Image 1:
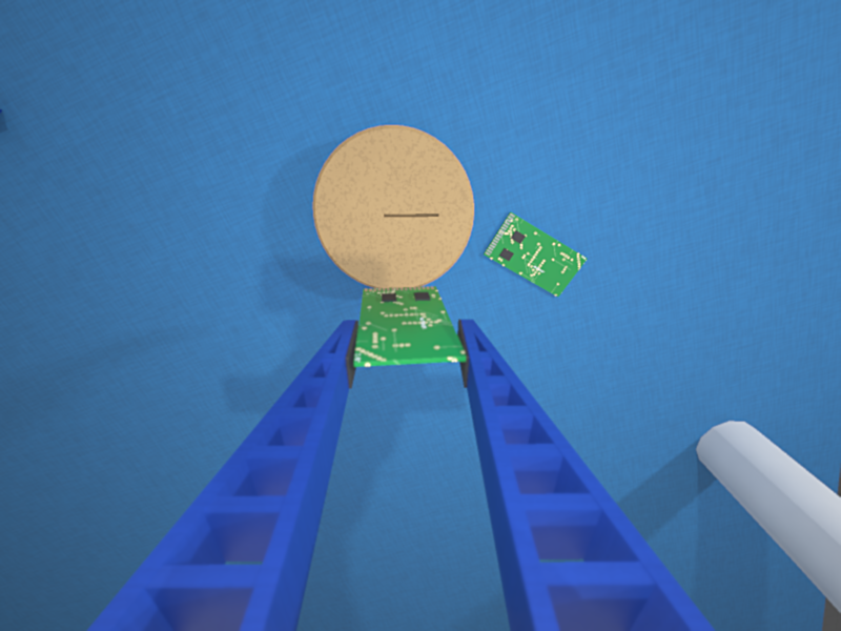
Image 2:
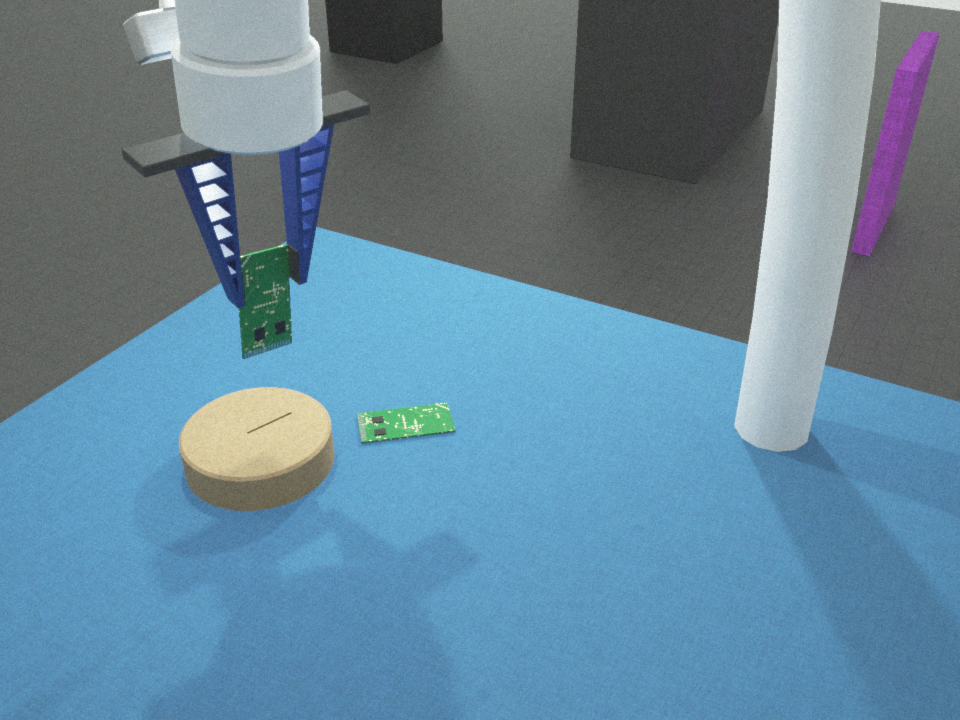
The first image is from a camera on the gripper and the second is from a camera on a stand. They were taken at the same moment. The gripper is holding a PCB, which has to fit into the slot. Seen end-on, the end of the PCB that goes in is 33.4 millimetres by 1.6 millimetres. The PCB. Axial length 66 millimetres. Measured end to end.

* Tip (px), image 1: [399, 289]
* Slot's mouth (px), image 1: [411, 215]
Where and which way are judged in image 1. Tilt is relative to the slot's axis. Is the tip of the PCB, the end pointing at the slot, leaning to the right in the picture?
No
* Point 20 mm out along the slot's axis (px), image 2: [266, 398]
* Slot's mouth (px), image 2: [269, 422]
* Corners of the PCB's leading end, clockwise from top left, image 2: [242, 358], [290, 342], [292, 343], [243, 359]
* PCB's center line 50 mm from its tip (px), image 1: [407, 337]
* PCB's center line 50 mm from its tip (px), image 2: [263, 276]
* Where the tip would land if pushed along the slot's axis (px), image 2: [281, 442]
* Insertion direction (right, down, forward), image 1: [0.00, -0.40, 0.92]
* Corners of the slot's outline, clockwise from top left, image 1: [383, 213], [438, 213], [438, 216], [383, 217]
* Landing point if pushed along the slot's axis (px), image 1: [403, 252]
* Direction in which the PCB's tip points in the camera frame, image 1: [-0.09, -0.39, 0.91]
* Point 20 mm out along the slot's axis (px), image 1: [411, 220]
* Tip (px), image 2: [267, 350]
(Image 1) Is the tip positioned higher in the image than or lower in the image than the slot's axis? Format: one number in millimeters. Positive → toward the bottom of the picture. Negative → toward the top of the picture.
22.7
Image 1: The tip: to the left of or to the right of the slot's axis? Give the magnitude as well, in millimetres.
Left, 4.8 mm
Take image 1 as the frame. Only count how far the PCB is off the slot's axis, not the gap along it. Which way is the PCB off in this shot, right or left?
It's off to the left.
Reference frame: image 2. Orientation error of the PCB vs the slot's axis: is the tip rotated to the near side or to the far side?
Near side
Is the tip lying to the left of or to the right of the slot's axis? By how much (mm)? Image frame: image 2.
Right, 5.4 mm
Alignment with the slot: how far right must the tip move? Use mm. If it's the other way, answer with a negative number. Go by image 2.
-5.4
